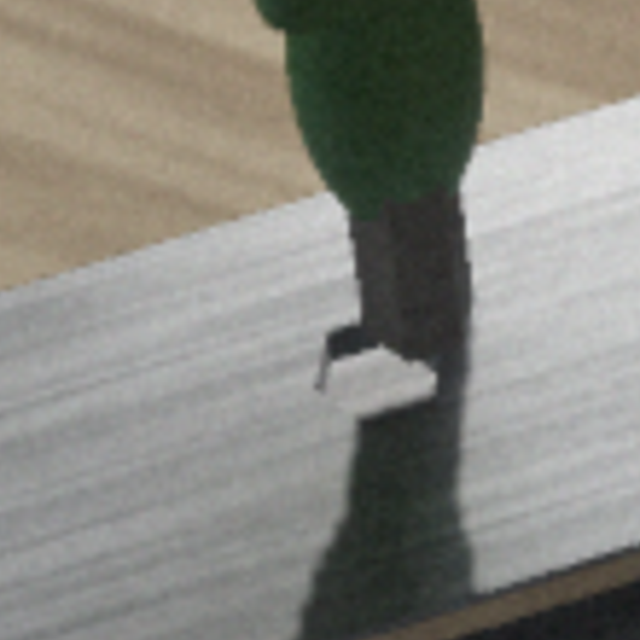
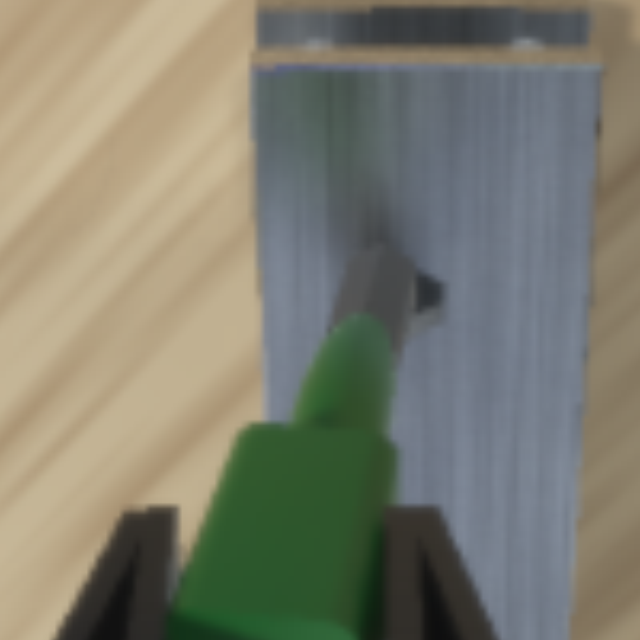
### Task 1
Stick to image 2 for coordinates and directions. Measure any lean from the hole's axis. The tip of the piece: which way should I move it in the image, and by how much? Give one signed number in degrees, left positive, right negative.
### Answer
8.6°

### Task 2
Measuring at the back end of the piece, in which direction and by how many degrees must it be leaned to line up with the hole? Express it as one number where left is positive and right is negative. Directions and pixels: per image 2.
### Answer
-8.6°

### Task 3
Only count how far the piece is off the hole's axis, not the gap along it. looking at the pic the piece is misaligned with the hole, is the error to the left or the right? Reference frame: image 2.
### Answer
to the left

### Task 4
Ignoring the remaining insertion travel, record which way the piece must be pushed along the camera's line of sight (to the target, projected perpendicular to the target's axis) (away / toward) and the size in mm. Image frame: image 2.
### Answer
Away, 3.2 mm

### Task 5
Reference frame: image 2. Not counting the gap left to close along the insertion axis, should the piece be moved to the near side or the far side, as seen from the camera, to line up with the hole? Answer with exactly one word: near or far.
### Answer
far

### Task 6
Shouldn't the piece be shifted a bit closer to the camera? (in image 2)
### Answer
No
